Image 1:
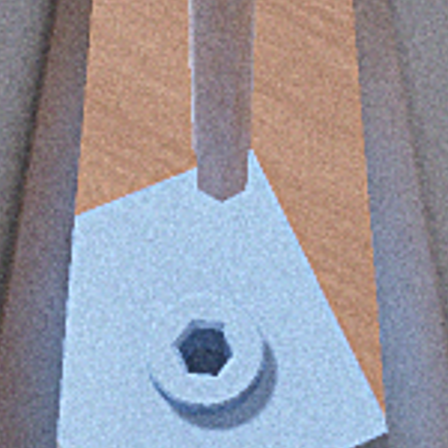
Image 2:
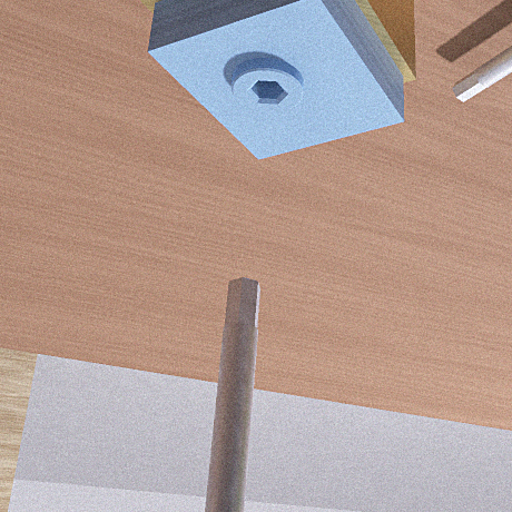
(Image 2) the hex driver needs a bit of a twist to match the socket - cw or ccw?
ccw

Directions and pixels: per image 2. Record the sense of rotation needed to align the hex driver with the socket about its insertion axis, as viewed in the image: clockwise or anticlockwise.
anticlockwise

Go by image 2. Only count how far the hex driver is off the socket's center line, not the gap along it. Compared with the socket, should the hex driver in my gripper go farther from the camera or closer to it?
It should go closer to the camera.

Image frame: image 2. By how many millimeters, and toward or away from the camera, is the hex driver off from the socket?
3.1 mm away from the camera.

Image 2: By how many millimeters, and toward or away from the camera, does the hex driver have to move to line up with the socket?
3.1 mm toward the camera.

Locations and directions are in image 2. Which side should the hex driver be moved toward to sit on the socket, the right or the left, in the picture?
right

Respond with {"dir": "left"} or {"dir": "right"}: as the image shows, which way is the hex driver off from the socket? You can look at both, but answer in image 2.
{"dir": "left"}

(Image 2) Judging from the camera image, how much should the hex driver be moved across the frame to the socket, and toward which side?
1.8 mm toward the right

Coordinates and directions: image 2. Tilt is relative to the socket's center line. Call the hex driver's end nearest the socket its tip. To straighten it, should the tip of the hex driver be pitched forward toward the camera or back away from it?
The tip should be pitched forward toward the camera.

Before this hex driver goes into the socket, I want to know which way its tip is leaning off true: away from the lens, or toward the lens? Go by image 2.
Away from the lens

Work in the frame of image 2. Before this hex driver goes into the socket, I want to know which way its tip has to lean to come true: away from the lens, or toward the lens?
Toward the lens
